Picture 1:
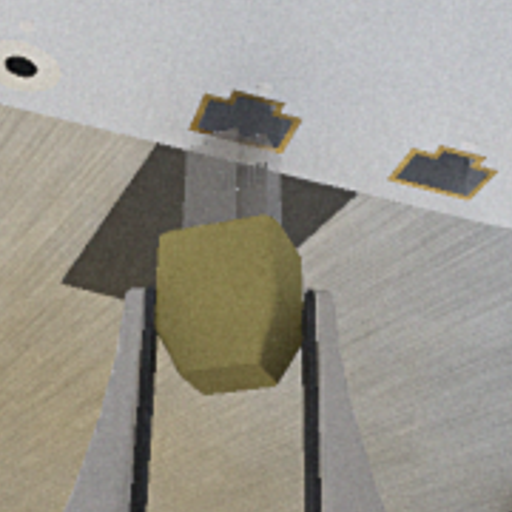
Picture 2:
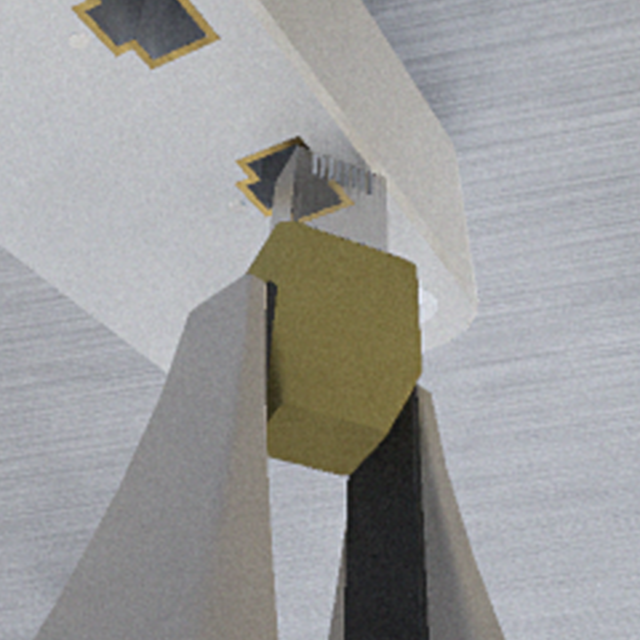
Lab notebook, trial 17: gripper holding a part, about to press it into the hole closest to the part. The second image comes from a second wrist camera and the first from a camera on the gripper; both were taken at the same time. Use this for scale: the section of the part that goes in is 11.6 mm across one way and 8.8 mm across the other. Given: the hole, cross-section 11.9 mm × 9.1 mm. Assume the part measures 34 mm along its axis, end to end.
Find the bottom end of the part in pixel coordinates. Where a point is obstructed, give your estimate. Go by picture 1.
[234, 151]

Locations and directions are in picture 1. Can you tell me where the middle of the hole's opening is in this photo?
[245, 124]

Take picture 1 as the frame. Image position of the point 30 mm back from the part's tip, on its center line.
[230, 351]

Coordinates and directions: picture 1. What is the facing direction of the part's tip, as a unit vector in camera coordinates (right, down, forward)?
[-0.03, -0.85, 0.52]

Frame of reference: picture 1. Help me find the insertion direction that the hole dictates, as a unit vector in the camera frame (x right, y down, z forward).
[0.05, -0.84, 0.54]

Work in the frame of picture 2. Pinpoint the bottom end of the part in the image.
[331, 178]

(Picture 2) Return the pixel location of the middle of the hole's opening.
[296, 183]

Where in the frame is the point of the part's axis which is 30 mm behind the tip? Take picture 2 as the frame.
[318, 403]

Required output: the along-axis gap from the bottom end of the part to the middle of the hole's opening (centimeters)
0.1 cm

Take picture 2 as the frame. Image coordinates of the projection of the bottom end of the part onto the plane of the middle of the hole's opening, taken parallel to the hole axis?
[331, 169]

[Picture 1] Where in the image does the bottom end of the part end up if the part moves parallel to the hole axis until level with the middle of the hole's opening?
[235, 143]

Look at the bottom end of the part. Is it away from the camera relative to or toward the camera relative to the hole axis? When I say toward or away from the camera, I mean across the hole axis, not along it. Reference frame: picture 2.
toward

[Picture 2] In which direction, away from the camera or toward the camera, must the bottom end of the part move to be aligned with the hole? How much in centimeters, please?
away, 0.2 cm

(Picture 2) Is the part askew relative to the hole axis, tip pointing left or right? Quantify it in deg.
right, 2 deg

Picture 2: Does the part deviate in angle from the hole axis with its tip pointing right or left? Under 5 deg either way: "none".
none

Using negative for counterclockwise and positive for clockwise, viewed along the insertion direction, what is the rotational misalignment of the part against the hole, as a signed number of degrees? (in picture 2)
-36°

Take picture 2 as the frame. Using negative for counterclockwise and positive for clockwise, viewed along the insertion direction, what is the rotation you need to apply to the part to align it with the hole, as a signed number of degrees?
+36°

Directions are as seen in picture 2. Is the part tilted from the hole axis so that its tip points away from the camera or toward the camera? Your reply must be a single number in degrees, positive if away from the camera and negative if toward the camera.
4

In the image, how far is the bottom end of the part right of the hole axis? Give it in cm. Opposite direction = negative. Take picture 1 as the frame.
-0.1

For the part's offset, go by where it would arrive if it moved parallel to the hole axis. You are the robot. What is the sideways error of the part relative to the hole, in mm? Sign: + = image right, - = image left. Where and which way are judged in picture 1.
-1 mm
